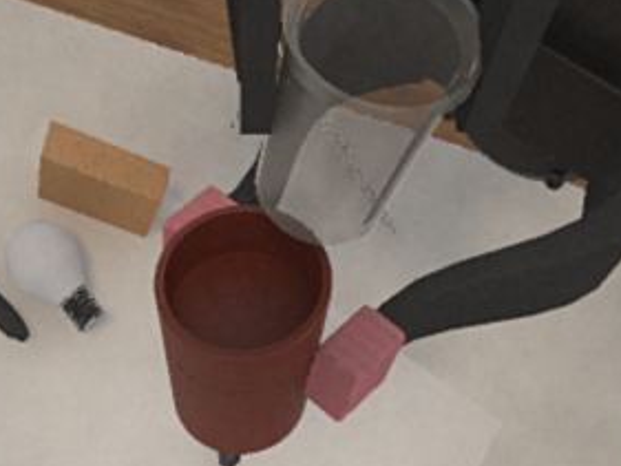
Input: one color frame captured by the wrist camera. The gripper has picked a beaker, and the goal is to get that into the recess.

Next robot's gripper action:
Swing the beaker's back end 10° to the left, pivoting on its leading end. Shift the beaker 12.0 mm to the left and 11.9 mm nearer to the camera. Then guide it straight in.
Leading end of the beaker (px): (320, 188)
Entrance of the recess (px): (242, 278)
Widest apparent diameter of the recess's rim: 159 px
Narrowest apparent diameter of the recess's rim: 137 px
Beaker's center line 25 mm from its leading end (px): (373, 58)
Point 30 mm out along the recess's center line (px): (245, 152)
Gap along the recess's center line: 9.6 mm
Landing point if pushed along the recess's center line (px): (314, 226)
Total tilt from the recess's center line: 10°
